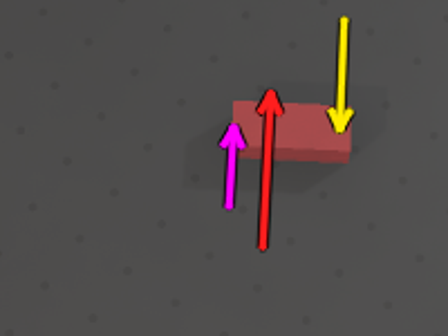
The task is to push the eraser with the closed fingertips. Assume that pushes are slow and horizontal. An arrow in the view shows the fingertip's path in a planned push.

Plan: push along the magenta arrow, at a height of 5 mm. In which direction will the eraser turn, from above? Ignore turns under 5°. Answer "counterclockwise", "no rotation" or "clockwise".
clockwise
